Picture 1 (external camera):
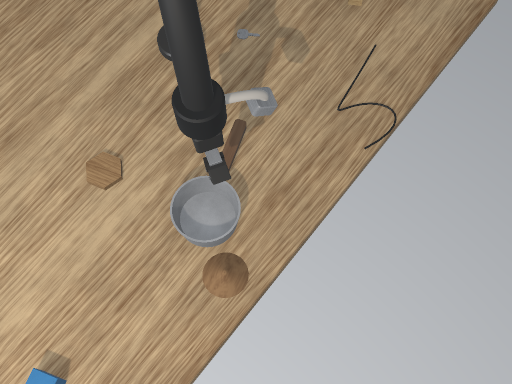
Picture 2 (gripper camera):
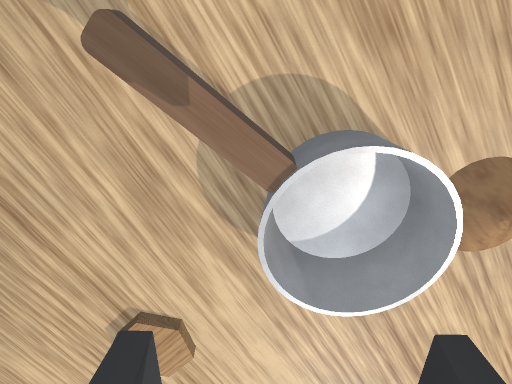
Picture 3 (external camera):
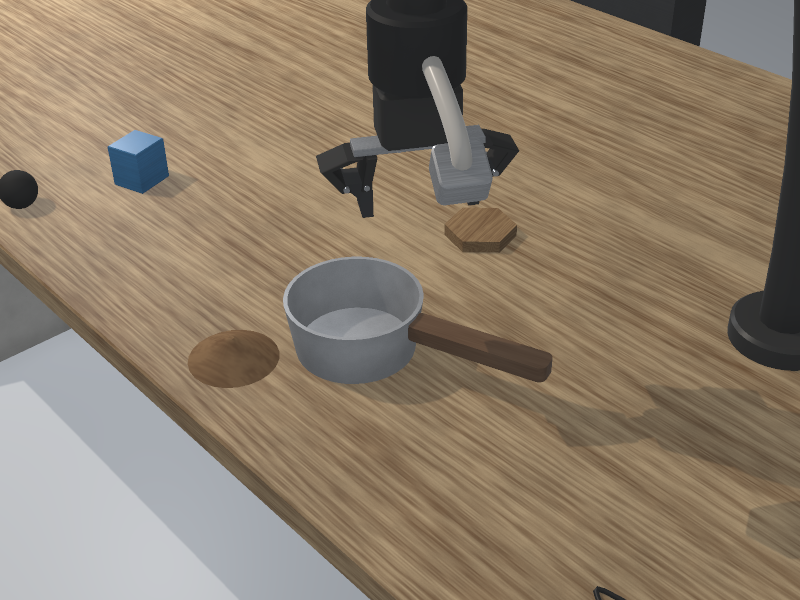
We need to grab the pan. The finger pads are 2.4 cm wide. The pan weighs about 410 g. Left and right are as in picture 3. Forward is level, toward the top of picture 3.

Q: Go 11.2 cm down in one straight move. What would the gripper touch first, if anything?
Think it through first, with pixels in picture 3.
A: Path of the gripper's tip: [418, 203] to [419, 319]
Height above the table: 15.5 cm to 4.3 cm
Nothing is in the way.
Answer: Nothing
